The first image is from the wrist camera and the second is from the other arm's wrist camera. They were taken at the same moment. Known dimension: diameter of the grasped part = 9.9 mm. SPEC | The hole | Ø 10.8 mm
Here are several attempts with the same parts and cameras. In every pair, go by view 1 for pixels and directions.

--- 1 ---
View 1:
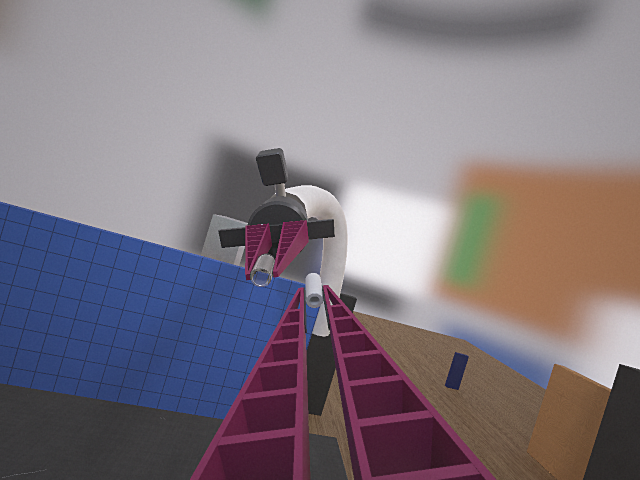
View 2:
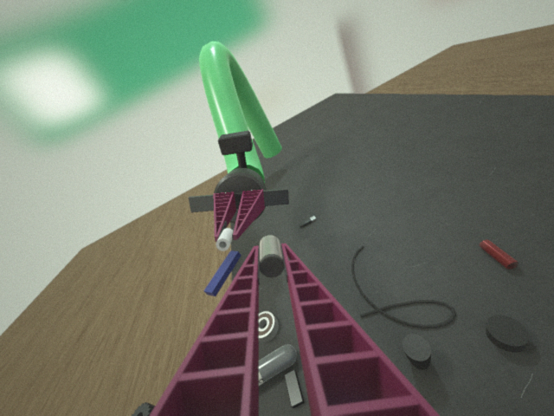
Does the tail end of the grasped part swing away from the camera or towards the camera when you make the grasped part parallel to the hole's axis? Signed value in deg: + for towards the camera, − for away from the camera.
4
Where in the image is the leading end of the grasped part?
[313, 279]
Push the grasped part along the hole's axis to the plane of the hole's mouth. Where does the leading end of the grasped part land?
[312, 274]

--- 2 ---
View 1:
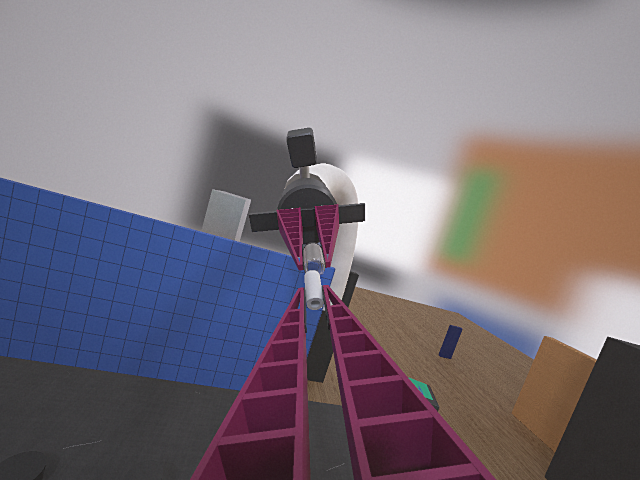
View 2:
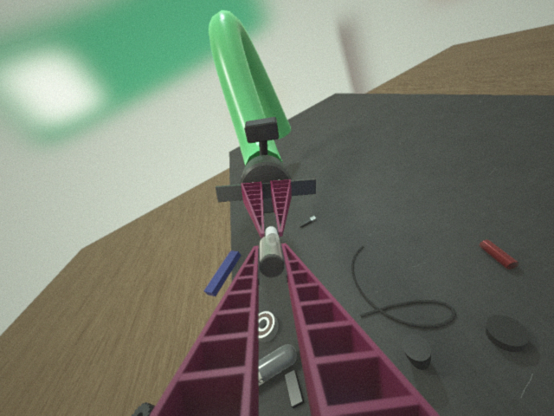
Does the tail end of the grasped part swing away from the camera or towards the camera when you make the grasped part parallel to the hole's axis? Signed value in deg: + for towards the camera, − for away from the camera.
10
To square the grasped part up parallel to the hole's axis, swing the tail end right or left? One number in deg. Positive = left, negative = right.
1
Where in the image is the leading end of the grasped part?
[312, 276]
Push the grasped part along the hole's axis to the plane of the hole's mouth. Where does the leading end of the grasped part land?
[311, 269]

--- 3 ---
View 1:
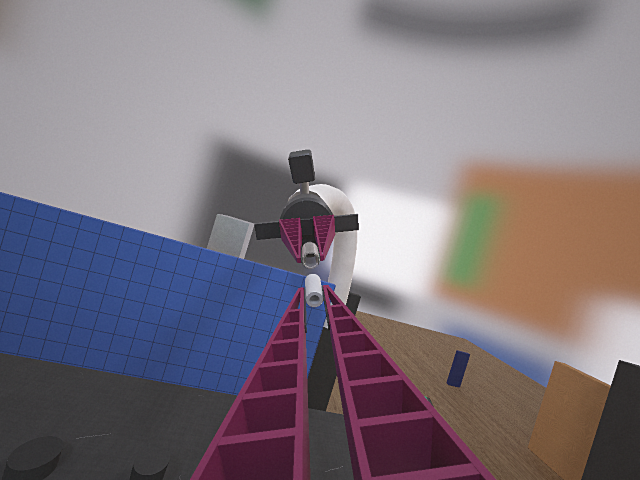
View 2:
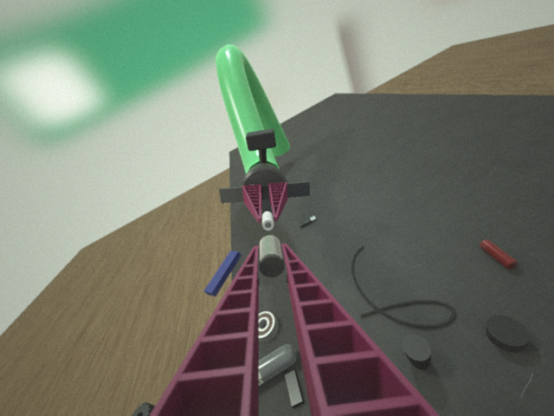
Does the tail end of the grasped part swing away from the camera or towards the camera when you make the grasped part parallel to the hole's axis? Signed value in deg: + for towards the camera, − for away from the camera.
0
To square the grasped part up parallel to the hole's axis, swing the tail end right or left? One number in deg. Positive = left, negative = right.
0
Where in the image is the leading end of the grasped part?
[312, 280]
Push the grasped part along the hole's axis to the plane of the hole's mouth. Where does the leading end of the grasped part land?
[310, 260]

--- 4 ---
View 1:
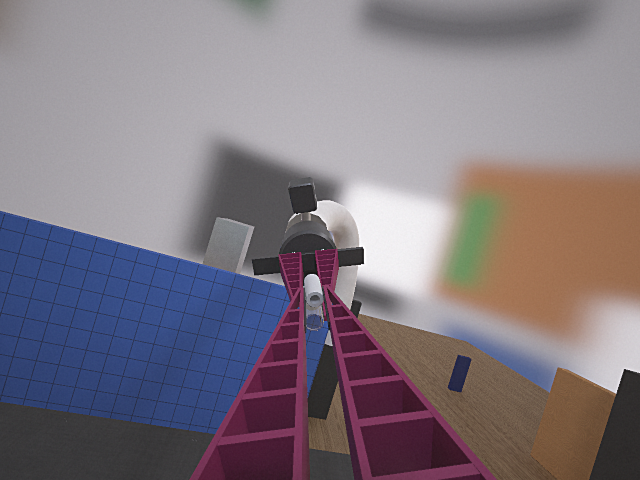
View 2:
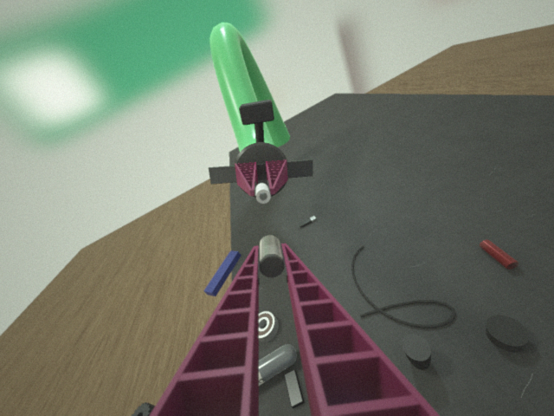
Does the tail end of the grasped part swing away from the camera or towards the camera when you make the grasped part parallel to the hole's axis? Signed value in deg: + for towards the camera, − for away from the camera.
0
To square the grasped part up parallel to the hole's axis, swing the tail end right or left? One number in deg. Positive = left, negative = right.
2
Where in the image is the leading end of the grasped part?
[311, 281]
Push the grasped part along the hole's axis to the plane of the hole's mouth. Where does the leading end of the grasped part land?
[311, 278]
